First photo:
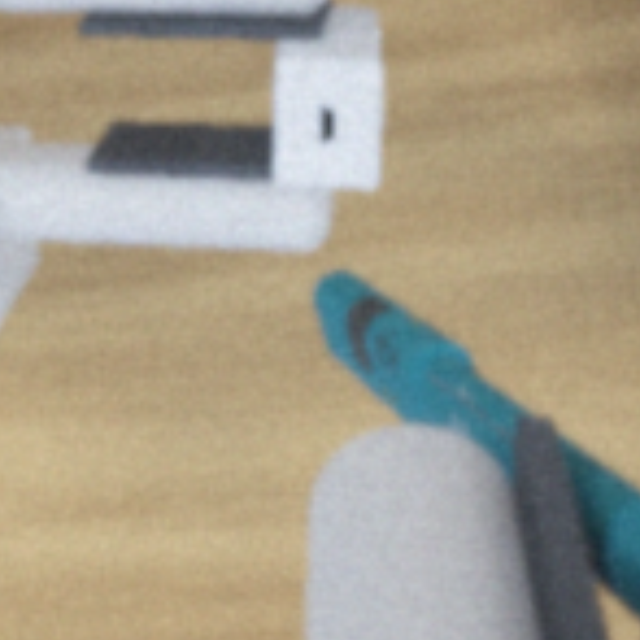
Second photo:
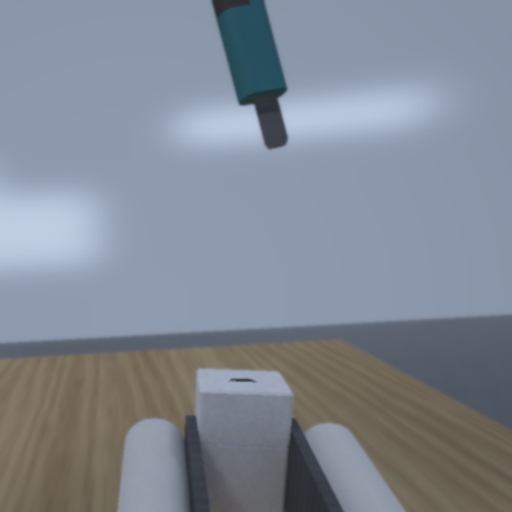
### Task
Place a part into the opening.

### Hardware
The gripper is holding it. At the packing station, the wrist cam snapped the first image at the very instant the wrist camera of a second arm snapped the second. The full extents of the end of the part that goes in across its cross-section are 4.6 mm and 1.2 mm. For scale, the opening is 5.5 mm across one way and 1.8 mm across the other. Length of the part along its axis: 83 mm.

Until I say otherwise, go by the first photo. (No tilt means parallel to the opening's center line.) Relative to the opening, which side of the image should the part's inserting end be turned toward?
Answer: Right
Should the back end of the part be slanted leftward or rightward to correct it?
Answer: It should be slanted leftward.
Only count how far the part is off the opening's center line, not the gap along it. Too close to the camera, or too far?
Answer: Too far.
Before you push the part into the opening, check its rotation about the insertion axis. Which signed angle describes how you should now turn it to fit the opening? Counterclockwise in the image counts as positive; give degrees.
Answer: -17°
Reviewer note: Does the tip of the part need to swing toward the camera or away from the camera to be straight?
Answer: The tip needs to swing 16° toward the camera.
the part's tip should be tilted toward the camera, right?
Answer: yes
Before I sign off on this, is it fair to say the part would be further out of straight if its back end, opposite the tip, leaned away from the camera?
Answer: No
